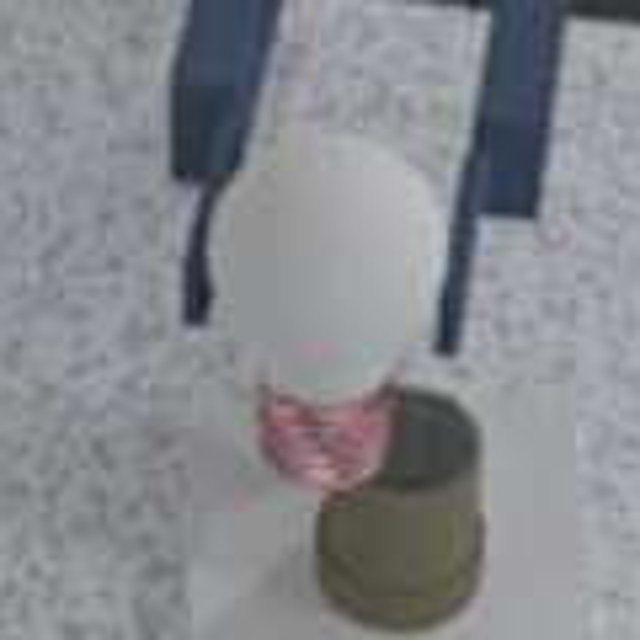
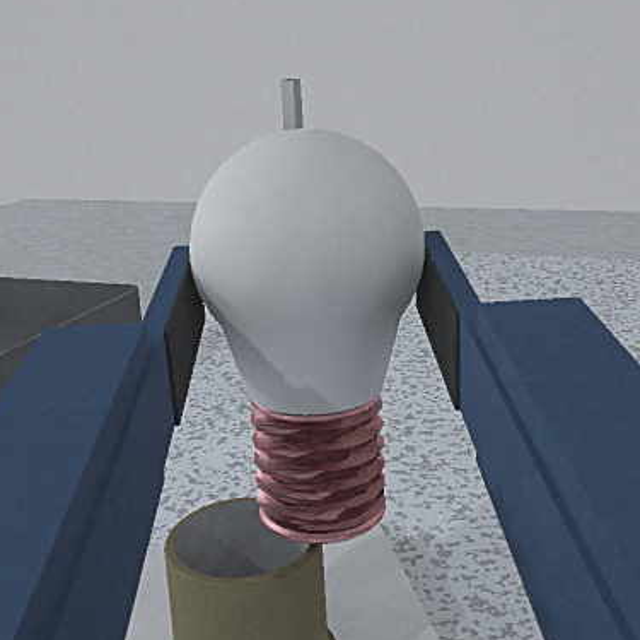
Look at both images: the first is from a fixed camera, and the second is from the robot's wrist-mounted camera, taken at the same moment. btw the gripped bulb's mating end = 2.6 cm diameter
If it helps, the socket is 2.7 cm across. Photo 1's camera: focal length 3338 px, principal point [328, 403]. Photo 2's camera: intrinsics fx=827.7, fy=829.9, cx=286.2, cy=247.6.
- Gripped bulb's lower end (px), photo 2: [322, 511]
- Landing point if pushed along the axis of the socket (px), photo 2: [322, 520]
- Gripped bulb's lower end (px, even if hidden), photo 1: [323, 442]
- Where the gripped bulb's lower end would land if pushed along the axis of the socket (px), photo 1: [322, 448]
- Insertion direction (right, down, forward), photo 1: [-0.02, 0.67, 0.74]
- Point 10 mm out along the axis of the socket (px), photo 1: [407, 407]
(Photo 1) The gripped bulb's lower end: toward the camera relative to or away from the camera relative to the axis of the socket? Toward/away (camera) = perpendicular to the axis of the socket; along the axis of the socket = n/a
Toward
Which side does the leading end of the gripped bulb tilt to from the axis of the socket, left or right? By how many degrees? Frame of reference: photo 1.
0 deg
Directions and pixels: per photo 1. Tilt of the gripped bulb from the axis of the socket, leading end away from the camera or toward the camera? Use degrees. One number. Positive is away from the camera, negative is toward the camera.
1
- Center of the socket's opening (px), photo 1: [405, 441]
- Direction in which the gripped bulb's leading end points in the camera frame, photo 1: [-0.02, 0.65, 0.76]
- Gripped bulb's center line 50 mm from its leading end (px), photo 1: [327, 266]
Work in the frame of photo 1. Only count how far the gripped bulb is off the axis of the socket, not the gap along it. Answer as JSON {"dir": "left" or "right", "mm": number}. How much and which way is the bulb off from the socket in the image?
{"dir": "left", "mm": 16}
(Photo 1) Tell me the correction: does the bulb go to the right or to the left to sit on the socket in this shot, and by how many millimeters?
To the right, 16 millimeters
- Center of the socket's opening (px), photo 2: [243, 536]
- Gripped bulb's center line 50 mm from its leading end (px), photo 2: [307, 266]
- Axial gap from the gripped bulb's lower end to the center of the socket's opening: 2 mm
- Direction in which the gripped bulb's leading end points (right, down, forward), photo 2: [0.06, 0.98, 0.19]
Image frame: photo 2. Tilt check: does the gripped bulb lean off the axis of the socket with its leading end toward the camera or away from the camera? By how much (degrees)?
Toward, 1 deg
